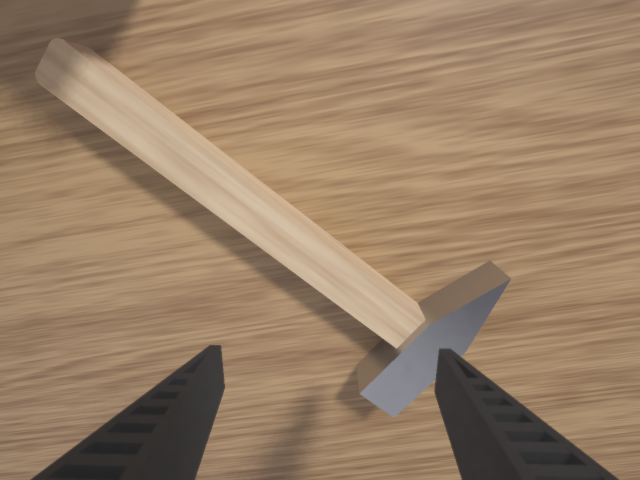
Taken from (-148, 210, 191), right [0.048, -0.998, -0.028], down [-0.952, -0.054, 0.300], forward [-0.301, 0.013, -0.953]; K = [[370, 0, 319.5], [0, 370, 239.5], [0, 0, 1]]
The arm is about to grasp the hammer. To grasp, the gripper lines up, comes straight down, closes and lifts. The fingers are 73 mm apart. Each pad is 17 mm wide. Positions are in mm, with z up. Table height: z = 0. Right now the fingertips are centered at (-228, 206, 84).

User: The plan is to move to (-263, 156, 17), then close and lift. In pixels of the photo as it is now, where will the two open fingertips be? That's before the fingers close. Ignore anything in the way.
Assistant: (350, 350) and (486, 352)

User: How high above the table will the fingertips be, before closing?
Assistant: 17 mm

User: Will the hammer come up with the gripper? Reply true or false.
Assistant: true

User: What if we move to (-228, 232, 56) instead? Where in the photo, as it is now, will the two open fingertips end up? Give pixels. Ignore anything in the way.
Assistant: (179, 320) and (354, 323)

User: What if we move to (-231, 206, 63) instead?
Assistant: (237, 340) and (421, 343)
